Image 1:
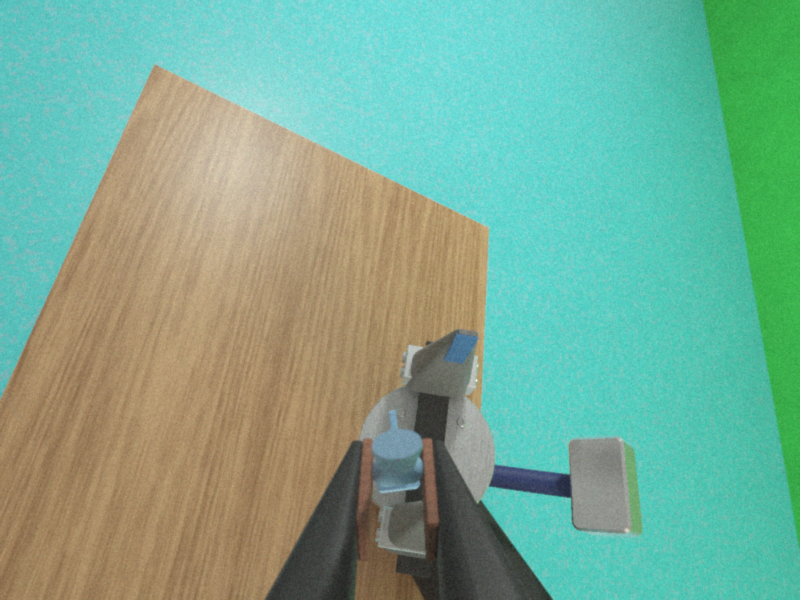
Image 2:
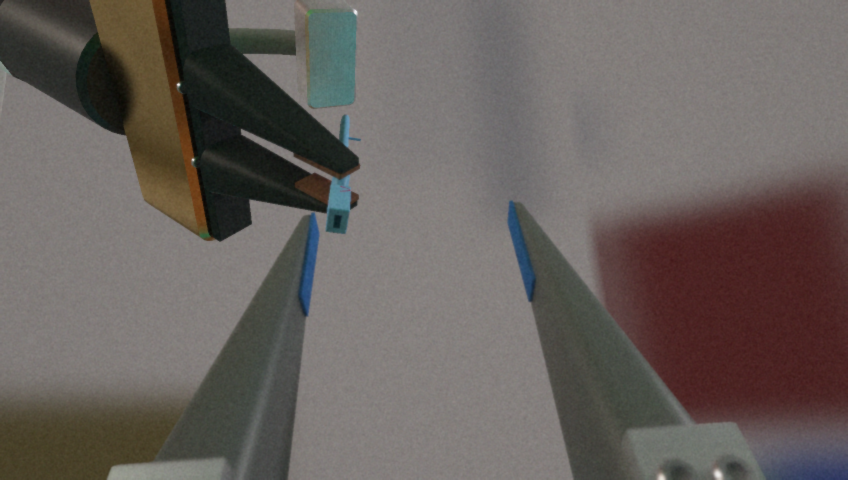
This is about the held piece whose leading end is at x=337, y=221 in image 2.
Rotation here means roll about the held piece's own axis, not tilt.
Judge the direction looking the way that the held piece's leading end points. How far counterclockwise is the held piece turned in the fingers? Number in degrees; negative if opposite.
6.7
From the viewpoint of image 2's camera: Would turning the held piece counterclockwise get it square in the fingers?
yes
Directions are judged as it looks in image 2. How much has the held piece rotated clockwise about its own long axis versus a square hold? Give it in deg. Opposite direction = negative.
6.7
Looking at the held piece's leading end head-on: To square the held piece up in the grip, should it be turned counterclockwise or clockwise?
counterclockwise
